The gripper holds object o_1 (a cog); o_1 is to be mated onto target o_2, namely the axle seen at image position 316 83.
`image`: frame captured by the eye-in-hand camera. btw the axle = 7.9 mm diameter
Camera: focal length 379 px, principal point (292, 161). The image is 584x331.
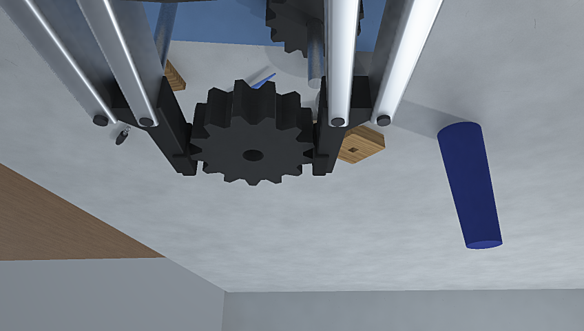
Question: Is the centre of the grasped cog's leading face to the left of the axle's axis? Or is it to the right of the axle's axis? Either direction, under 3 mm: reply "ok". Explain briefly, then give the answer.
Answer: Leading end at (254, 121), axle at (316, 83)
Gap along the axis ≈ 24.4 mm
Pushed straight on, it lands at (257, 76)
Its miss has a component of 59.1 px left
Scale that way ≈ 2.14 px/mm
Offset = 59.1 / 2.14 = 27.6 mm
Answer: Left
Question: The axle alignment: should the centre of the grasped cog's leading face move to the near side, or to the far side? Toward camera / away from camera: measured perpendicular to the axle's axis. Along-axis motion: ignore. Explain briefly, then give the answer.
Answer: Leading end at (254, 121), axle at (316, 83)
Gap along the axis ≈ 24.4 mm
Pushed straight on, it lands at (257, 76)
Its miss has a component of 6.1 px to the near side
Scale that way ≈ 1.38 px/mm
Offset = 6.1 / 1.38 = 4.4 mm
Answer: Far side
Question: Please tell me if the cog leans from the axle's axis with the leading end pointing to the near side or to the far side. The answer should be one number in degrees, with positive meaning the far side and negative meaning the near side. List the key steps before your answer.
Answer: If it were straight, the cog would be seen about 57° from end-on
It's seen about 52° from end-on
Its back end leans 57 - 52 = 5° to the near side, so its leading end points to the far side
Answer: 5
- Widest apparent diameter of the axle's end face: 17 px
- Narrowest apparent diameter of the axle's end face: 11 px
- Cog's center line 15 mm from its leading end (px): (253, 150)
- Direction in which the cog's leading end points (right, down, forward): [-0.02, -0.84, 0.54]
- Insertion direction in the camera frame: [0.01, -0.89, 0.45]
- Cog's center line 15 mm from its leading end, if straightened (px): (252, 151)
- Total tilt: 6 degrees
